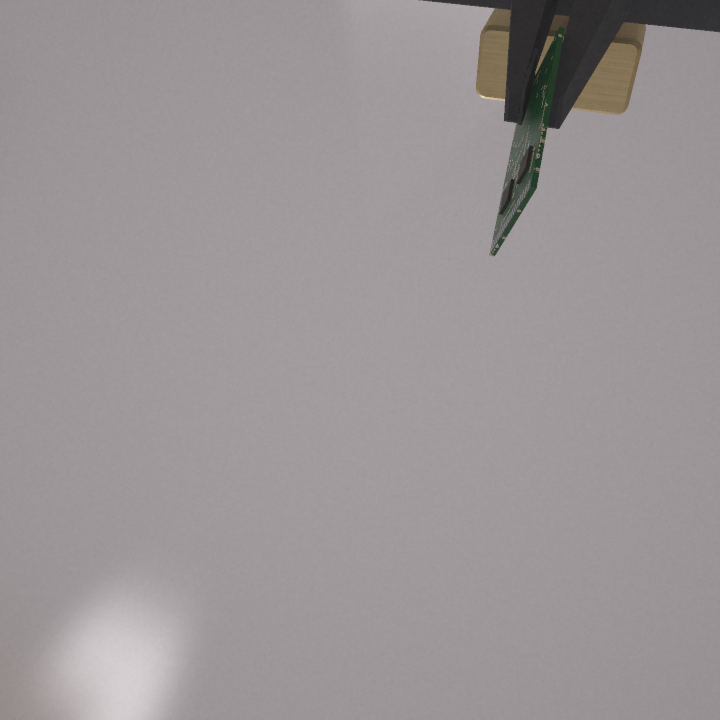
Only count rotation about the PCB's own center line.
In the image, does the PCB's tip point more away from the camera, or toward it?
toward

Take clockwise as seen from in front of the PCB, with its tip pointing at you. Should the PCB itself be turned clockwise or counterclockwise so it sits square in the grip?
counterclockwise

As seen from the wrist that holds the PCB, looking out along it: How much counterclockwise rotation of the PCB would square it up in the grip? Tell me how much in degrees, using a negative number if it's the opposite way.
-16

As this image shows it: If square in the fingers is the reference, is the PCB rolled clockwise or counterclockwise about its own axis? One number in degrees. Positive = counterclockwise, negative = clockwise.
-16

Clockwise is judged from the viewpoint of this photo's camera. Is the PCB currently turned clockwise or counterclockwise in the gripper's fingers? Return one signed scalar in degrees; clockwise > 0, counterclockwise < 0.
16
